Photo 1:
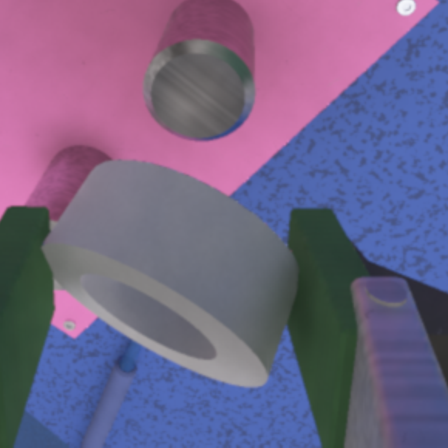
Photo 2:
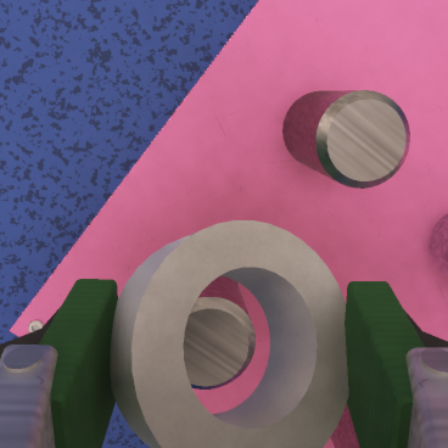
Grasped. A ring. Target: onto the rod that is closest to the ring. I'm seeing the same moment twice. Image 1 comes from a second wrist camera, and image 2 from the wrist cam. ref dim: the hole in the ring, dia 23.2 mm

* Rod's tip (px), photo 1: (197, 97)
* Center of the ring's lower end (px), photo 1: (188, 232)
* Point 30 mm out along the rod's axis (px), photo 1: (179, 188)
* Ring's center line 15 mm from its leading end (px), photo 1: (146, 317)
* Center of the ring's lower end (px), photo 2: (213, 341)
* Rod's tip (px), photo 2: (208, 347)
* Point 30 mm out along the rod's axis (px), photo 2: (222, 434)
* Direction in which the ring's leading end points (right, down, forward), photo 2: [-0.44, 0.29, 0.85]
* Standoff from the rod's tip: 23.7 mm
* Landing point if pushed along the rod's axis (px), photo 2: (204, 291)
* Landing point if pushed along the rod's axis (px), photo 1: (200, 155)
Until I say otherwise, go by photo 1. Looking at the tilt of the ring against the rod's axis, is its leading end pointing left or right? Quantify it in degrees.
Right, 16°
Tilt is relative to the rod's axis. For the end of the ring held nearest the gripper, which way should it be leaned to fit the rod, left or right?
right
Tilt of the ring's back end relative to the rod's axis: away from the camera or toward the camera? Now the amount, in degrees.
Away, 26°
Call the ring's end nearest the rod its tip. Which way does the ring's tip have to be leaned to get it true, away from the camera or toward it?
Away
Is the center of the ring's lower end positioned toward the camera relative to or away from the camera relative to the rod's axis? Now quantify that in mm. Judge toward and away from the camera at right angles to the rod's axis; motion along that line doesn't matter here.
Away, 13.3 mm
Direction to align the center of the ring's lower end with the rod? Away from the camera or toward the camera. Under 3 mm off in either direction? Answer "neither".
Toward
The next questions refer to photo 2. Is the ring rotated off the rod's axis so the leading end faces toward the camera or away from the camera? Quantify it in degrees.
Away, 21°
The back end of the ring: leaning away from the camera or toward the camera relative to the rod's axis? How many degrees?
Toward, 21°
